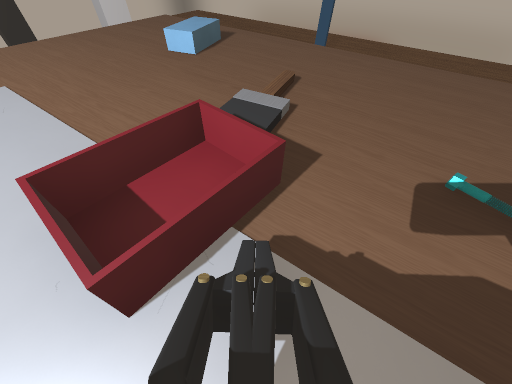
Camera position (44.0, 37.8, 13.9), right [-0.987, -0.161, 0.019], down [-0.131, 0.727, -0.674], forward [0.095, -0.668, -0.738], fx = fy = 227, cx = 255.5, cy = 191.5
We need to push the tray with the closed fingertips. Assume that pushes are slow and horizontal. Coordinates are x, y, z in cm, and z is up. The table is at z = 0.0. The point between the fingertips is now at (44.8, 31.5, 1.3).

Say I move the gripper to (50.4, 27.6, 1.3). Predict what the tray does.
It slides along with almost no turn.
